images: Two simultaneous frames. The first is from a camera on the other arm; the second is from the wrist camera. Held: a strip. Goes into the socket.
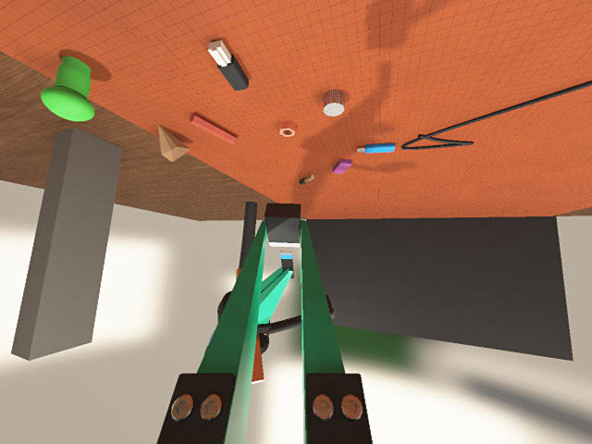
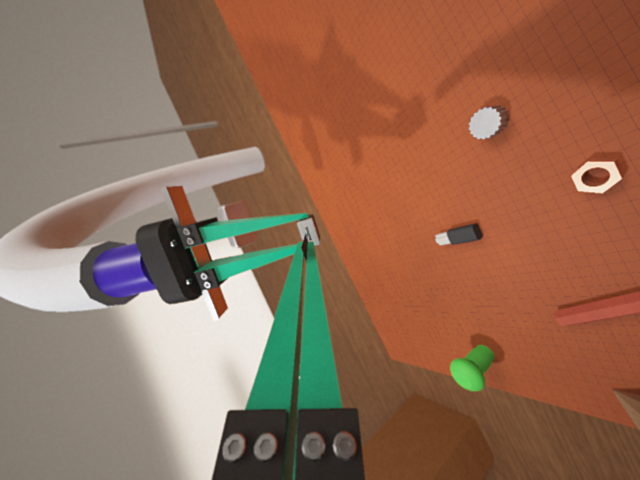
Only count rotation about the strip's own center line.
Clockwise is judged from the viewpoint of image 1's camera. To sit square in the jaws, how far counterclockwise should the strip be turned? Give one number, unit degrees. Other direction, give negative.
16
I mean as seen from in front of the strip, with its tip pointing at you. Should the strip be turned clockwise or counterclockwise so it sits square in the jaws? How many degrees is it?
16° counterclockwise
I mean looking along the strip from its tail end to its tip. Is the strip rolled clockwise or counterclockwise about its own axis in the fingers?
counterclockwise
